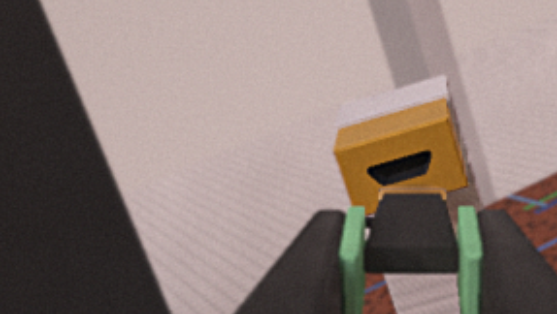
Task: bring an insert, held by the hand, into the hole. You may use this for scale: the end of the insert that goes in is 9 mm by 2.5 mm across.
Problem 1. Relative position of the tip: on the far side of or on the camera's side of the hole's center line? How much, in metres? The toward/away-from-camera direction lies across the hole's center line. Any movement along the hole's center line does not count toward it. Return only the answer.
0.000 m
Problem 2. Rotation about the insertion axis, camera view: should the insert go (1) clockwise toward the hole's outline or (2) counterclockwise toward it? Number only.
2
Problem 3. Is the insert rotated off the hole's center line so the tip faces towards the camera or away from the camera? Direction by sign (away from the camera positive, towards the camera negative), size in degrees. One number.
0
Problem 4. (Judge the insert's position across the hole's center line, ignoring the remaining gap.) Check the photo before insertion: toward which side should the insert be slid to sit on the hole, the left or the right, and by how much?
The left, 2 mm
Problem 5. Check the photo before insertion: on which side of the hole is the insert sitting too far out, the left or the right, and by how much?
The right, 2 mm
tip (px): (412, 190)
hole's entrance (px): (401, 169)
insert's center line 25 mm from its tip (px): (411, 256)
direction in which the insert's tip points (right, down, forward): [0.01, -0.35, 0.94]
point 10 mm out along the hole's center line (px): (400, 189)
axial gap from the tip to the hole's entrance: 0.011 m
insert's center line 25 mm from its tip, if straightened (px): (412, 255)
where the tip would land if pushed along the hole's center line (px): (412, 167)
